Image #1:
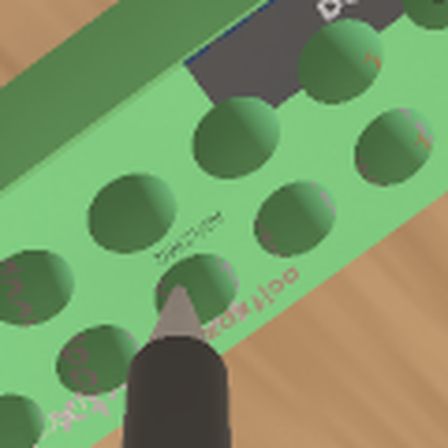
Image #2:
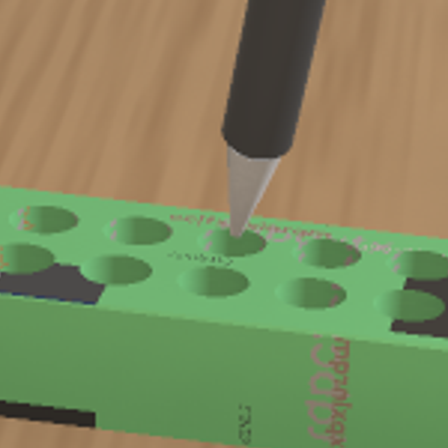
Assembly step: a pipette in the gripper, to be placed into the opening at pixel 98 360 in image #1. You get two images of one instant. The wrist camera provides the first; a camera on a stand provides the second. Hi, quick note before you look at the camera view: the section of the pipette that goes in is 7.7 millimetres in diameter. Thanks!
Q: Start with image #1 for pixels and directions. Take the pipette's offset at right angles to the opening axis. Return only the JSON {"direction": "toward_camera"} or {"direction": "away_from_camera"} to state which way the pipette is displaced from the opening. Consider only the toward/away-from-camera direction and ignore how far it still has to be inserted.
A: {"direction": "toward_camera"}
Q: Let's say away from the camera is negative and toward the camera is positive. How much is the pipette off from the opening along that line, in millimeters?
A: +6 mm
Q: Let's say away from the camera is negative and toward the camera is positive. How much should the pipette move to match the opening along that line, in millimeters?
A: -6 mm
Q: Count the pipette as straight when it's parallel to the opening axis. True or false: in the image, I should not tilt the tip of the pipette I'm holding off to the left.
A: False
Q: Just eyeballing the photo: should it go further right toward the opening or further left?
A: It should go further left.
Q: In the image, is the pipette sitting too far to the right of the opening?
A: Yes
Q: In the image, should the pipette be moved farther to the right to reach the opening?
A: No
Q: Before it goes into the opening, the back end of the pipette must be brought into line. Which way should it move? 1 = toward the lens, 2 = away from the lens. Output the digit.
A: 2
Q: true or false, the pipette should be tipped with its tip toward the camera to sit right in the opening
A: true
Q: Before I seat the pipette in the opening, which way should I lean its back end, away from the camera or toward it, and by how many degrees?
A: Away from the camera, by 13 degrees.
